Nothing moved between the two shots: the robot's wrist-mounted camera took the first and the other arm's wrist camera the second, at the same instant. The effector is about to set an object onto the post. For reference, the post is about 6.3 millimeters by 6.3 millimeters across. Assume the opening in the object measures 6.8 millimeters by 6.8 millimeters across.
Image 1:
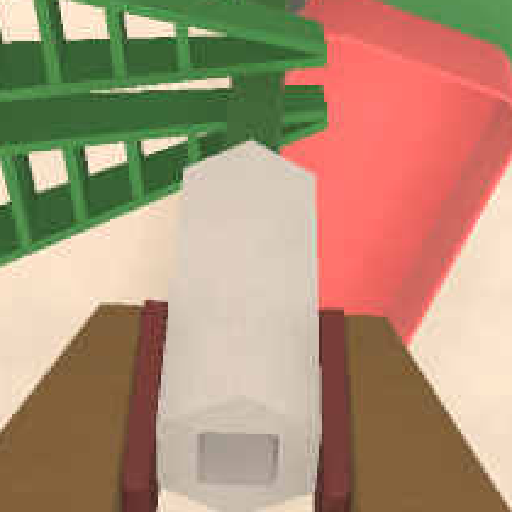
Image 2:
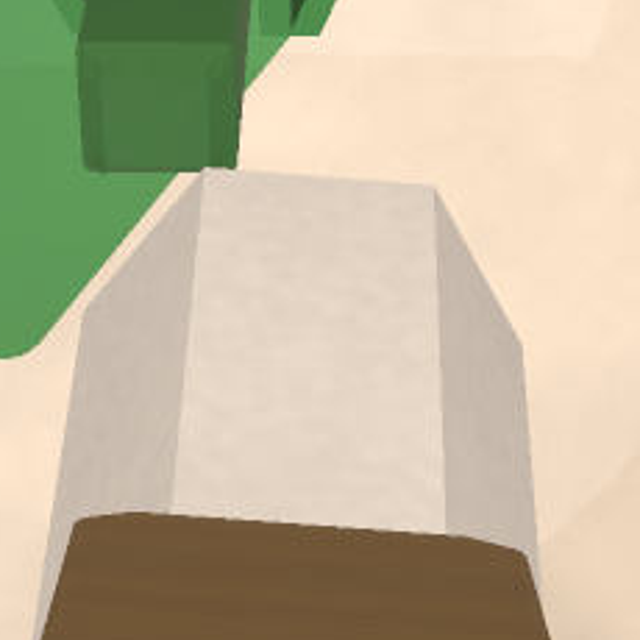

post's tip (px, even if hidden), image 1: (249, 184)
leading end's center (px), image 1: (248, 200)
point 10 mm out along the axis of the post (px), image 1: (244, 238)
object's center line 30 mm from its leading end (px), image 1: (240, 404)
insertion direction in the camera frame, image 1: [0.02, -0.71, 0.71]
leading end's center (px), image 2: (303, 322)
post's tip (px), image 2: (155, 123)
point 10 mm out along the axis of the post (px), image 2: (133, 279)
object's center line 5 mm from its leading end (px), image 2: (299, 418)
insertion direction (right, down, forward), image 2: [0.02, -0.51, 0.86]
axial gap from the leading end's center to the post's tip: 11.4 mm
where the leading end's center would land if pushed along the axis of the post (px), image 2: (310, 141)
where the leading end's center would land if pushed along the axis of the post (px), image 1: (253, 139)
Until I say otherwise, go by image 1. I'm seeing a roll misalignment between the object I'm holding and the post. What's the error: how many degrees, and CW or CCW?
5° CW
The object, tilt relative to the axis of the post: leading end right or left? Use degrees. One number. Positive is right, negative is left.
-1
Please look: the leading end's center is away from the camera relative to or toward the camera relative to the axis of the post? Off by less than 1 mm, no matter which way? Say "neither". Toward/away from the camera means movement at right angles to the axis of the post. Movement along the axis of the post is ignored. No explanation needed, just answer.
toward
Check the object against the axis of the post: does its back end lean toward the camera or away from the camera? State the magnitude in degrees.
0°
